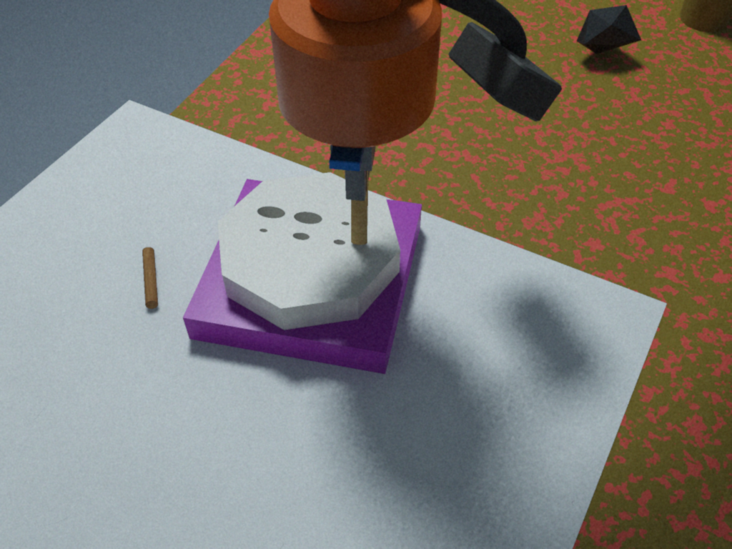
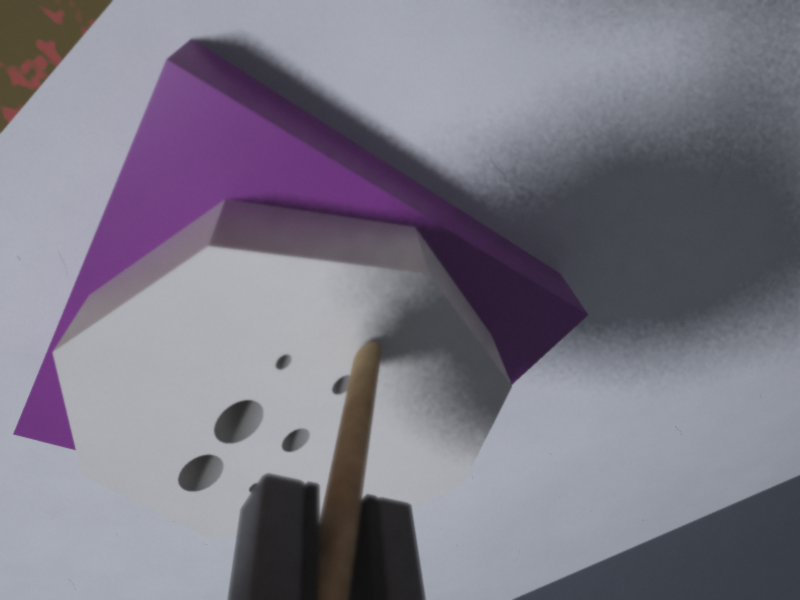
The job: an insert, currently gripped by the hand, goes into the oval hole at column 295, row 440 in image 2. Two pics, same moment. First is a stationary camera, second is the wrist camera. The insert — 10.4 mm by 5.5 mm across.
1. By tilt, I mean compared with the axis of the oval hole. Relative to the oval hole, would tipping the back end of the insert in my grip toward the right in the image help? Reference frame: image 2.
Yes
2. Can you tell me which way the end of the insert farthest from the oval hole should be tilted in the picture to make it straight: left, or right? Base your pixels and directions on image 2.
Right
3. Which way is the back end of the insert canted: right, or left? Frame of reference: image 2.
It's canted left.
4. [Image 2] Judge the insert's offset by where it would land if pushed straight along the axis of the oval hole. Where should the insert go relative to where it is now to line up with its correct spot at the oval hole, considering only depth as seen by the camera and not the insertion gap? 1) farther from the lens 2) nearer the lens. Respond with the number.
1
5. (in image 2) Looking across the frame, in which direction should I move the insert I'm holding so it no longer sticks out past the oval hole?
To the left.
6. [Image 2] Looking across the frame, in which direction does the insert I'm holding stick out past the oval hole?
To the right.
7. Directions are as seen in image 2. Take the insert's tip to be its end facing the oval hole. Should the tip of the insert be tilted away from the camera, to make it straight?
No
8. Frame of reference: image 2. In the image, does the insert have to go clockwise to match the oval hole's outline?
Yes.
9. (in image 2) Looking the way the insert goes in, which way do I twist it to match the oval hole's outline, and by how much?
Clockwise, 5°
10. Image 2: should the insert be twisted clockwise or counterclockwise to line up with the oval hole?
clockwise
